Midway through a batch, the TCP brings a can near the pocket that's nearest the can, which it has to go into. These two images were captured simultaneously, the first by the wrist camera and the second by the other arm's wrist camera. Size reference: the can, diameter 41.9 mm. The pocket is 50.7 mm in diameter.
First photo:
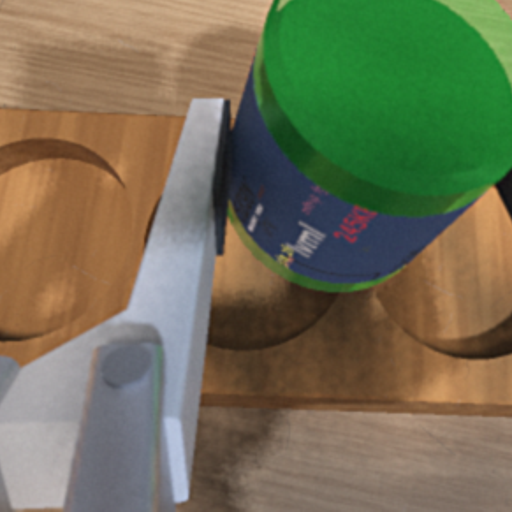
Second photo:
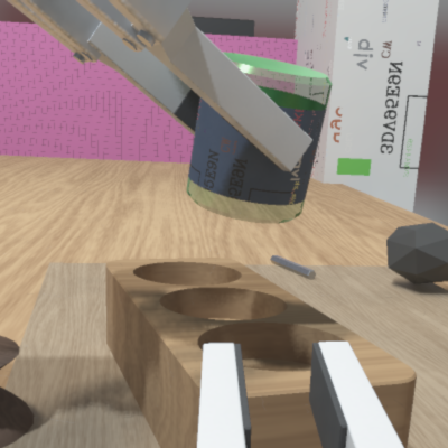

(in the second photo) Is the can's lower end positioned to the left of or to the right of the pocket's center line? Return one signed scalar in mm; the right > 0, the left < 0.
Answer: 6
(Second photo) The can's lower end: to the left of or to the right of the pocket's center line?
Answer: Right
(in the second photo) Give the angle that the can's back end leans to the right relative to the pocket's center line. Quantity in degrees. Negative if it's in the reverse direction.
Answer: 8
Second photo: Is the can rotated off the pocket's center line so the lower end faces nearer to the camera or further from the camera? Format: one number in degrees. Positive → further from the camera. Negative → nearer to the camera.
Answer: 9
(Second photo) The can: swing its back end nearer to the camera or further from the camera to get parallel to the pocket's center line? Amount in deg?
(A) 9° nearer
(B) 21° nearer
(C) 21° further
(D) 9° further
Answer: D
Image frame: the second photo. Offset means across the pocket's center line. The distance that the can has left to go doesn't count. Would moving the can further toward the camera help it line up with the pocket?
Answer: No
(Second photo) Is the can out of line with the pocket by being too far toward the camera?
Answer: Yes
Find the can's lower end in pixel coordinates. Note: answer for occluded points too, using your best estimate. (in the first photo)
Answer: (326, 187)
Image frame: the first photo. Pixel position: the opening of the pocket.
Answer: (248, 242)
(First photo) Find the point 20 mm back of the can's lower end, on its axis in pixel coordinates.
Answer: (355, 141)
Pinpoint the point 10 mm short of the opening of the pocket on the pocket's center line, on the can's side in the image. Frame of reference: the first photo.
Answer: (246, 230)
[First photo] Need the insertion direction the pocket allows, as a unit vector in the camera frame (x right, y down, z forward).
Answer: [-0.04, 0.47, 0.88]
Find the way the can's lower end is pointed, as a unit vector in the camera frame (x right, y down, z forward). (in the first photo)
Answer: [-0.24, 0.52, 0.82]
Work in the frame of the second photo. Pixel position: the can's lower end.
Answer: (243, 204)
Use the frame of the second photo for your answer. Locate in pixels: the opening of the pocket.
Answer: (223, 302)
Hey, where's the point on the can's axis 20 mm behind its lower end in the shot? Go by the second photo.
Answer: (254, 148)
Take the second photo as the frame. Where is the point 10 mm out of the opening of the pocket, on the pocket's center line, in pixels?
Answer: (224, 277)
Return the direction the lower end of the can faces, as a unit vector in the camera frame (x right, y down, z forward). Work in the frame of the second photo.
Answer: [-0.18, 0.88, 0.45]
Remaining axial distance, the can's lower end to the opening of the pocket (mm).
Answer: 40 mm
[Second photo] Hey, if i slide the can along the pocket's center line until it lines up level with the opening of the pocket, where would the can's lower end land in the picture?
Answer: (237, 313)
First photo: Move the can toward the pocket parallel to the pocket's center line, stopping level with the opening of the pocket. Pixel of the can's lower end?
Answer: (318, 245)
